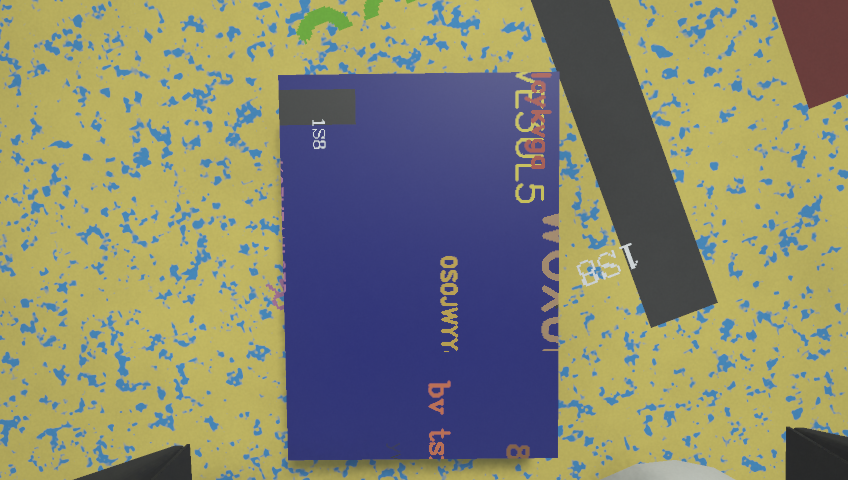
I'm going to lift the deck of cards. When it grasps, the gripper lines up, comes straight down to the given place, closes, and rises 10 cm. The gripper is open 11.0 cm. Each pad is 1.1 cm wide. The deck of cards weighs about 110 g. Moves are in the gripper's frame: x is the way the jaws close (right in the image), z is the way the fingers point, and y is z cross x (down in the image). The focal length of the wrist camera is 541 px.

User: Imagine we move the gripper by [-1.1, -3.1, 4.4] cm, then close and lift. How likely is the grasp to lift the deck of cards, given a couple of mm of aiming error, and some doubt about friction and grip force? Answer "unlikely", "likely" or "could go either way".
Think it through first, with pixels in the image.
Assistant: Open fingertips: [216, 276] and [634, 263]
Their height above the table: 1.3 cm
Way in: clear.
The fingers overlap it by 0.6 cm from their tips.
Width at the pads: 6.8 cm
Once gripped, the pads press on it head-on.
Weight: about 110 g
Center of mass: [421, 266], 0.1 cm horizontally from the middle of where it's gripped
The pads can hold that.
Answer: likely
